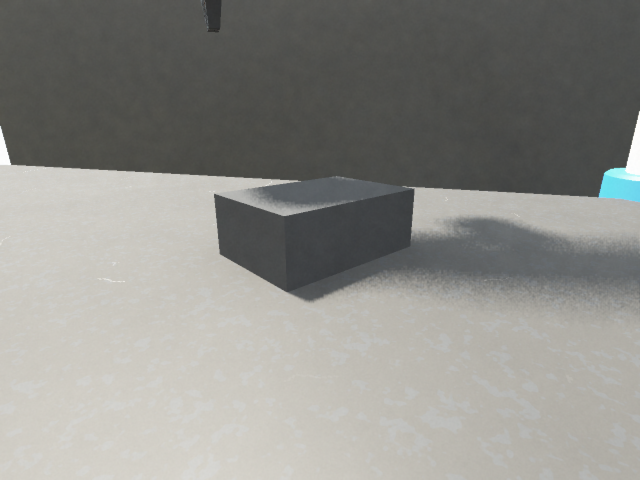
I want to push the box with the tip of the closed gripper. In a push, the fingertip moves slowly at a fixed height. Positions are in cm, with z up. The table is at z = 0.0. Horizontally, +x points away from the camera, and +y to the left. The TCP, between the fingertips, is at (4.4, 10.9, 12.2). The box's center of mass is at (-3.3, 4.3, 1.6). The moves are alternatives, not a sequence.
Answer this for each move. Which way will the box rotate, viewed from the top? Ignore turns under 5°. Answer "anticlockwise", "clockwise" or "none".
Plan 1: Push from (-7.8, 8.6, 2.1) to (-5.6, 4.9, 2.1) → anticlockwise
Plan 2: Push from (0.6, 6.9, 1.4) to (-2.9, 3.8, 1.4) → clockwise
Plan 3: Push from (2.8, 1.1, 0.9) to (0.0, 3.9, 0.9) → anticlockwise
